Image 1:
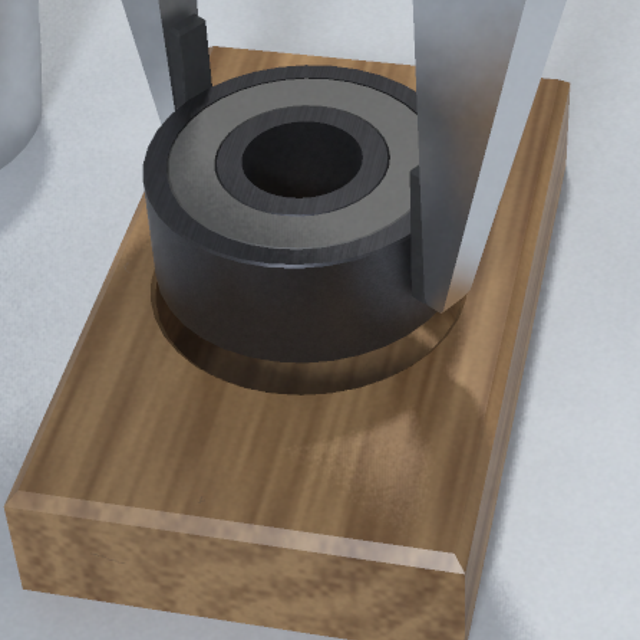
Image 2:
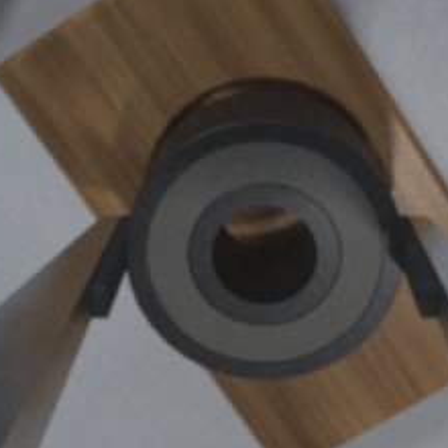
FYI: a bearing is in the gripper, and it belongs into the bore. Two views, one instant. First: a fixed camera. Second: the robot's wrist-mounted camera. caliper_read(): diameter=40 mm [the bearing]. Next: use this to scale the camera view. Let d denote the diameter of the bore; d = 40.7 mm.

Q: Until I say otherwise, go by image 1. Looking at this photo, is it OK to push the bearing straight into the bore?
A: Yes. It's lined up and straight, so slide it straight in.
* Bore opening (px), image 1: (308, 280)
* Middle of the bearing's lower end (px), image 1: (308, 254)
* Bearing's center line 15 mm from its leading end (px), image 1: (302, 165)
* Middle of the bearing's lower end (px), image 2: (264, 206)
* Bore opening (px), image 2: (264, 193)
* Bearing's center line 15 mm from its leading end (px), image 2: (264, 252)
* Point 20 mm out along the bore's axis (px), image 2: (265, 252)
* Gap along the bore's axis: 5 mm
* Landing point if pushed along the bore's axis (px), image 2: (264, 194)
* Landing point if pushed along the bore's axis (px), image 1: (309, 280)
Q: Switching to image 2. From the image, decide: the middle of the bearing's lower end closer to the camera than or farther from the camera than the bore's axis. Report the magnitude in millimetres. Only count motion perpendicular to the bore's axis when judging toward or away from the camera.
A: 0 mm
